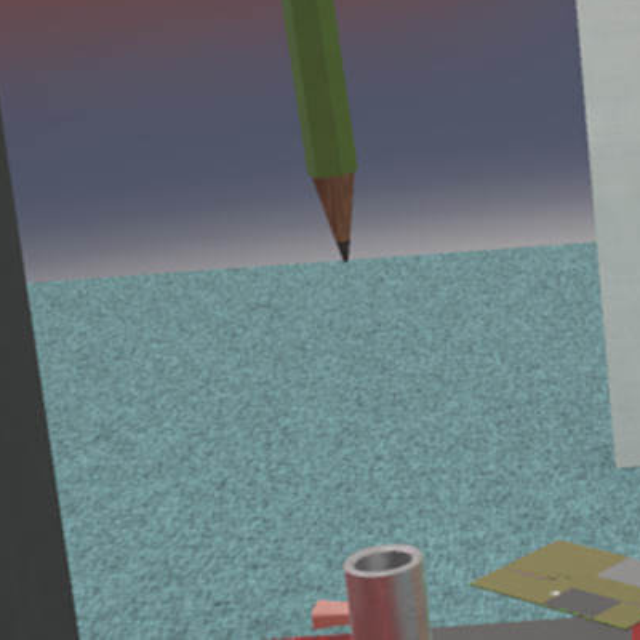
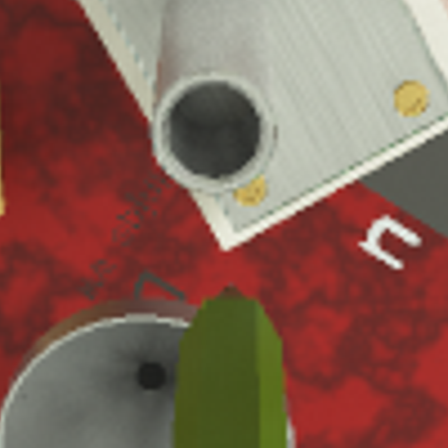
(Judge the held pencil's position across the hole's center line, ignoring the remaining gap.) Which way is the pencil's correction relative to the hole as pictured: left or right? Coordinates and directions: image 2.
Left

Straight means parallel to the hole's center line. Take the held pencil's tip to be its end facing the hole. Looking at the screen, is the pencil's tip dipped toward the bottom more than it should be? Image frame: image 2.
Yes

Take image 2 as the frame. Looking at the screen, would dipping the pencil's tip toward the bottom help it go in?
No
